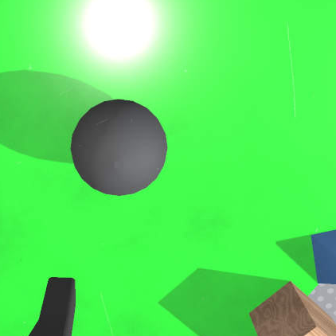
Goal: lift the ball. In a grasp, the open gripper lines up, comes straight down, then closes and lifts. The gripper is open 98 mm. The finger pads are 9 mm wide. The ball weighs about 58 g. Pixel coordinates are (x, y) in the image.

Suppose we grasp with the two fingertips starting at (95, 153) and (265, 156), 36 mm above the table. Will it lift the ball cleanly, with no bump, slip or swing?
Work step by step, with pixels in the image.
Way in: a finger hits the ball at (92, 162).
Answer: No
